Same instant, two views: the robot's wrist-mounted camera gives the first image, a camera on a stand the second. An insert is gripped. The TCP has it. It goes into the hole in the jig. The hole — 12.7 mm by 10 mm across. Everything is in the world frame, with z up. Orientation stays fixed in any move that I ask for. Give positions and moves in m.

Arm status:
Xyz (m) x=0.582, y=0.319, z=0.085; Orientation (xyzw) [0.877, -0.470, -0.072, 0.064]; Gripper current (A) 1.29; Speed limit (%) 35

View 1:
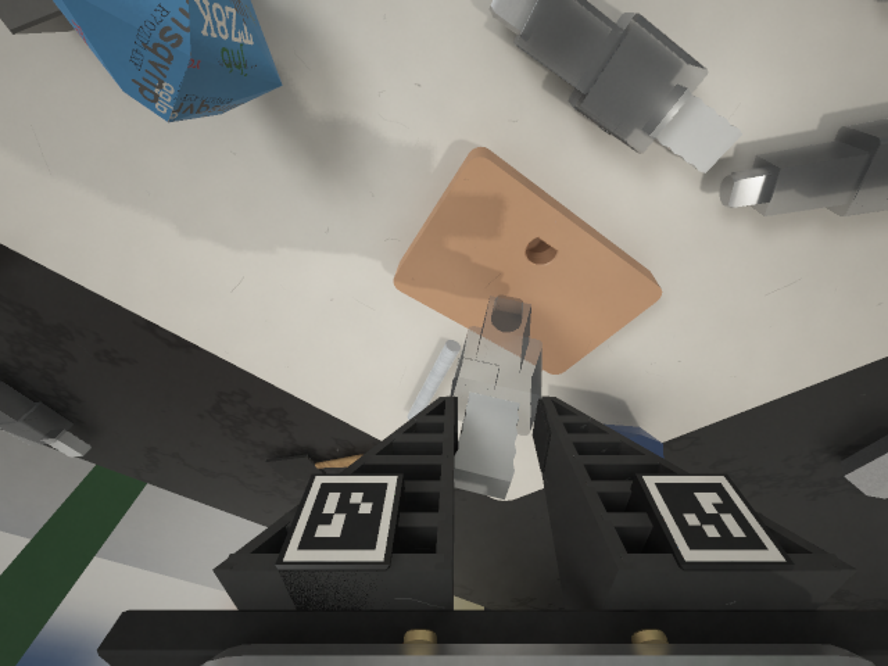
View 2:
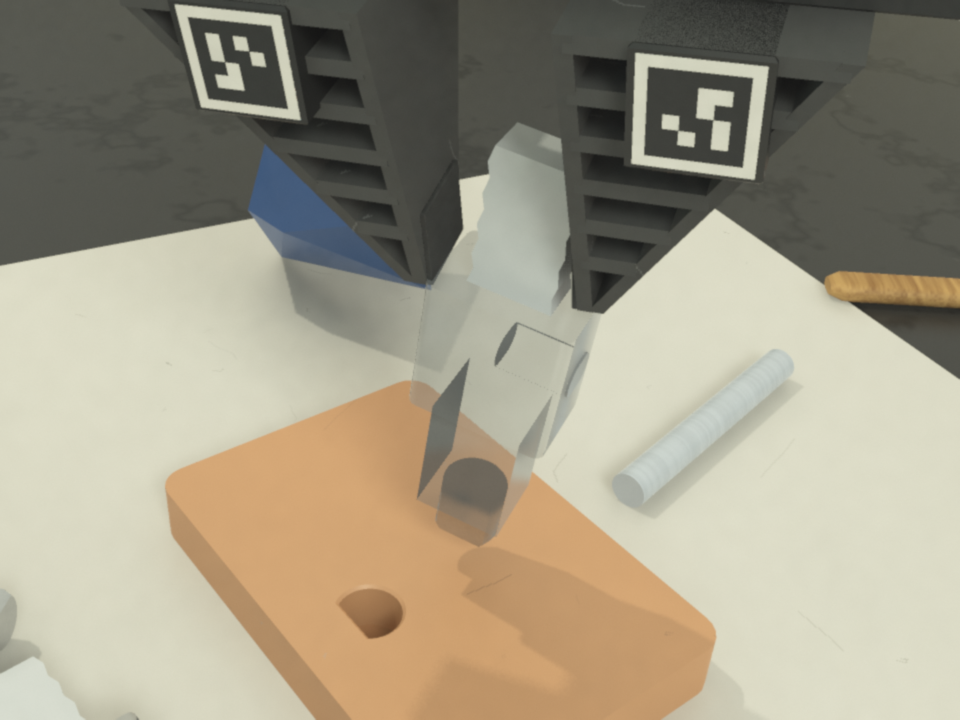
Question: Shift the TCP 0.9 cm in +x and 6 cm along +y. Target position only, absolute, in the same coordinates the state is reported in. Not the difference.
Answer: x=0.591, y=0.379, z=0.085
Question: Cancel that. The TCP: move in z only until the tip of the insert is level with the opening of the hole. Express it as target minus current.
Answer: x=0.000, y=0.000, z=-0.008
